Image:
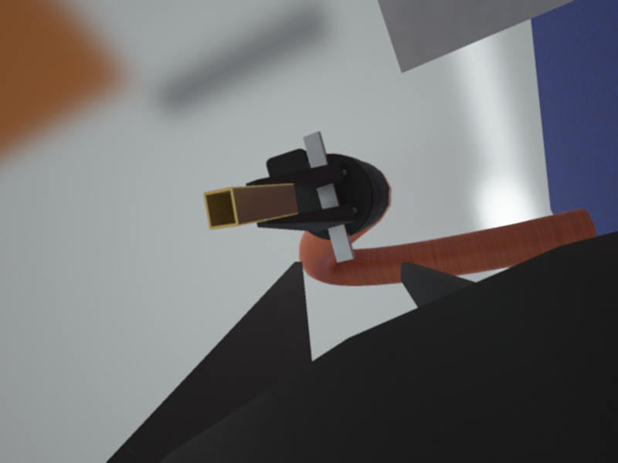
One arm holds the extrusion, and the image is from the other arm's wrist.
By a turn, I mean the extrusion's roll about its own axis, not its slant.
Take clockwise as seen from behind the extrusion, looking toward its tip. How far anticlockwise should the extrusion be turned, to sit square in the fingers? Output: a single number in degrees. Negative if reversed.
-8

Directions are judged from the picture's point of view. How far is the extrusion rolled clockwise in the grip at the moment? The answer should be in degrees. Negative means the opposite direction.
8

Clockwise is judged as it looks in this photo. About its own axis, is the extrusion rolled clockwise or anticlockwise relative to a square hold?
Clockwise
